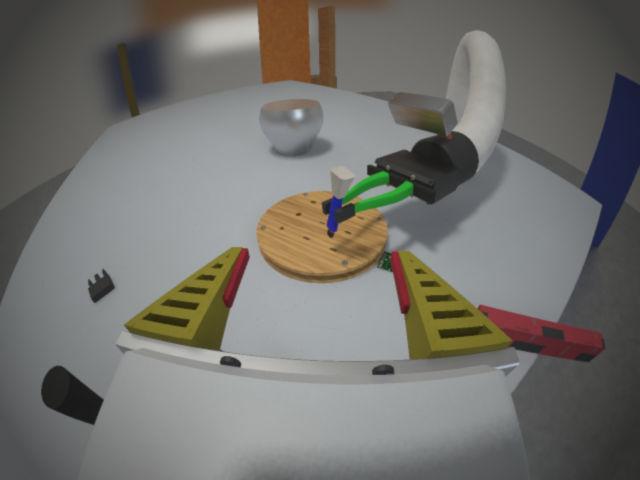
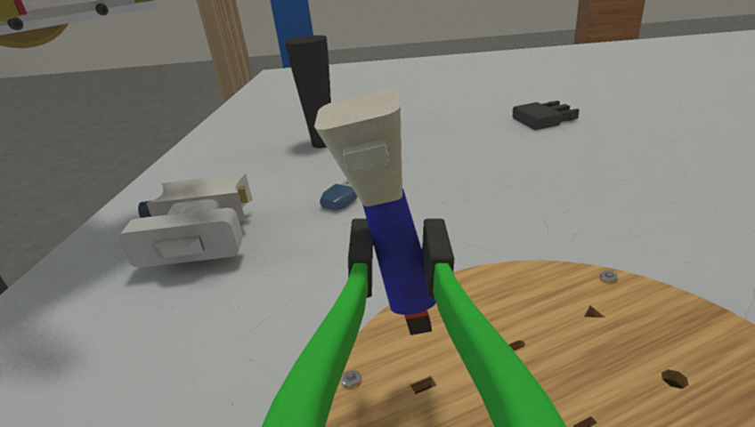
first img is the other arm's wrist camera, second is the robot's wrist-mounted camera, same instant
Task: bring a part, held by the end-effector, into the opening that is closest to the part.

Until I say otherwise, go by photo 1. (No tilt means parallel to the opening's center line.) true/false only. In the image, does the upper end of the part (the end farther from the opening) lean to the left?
false

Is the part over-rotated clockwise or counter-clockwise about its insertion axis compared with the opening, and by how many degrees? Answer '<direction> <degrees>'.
clockwise 22

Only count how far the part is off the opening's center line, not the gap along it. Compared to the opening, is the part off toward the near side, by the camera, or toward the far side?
Toward the near side, 1.9 mm.

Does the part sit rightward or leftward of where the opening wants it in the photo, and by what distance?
Leftward, 3.3 mm

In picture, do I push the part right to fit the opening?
Yes

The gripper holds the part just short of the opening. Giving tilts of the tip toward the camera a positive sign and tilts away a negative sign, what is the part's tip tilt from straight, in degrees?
-5°
